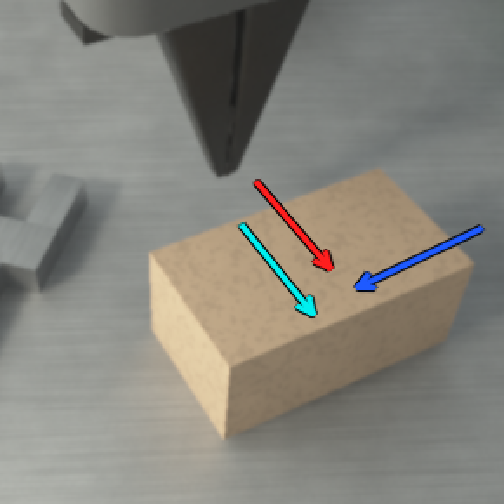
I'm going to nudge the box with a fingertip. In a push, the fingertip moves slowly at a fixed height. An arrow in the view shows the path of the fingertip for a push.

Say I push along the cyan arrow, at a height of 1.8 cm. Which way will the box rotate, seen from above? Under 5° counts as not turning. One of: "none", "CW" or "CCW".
none
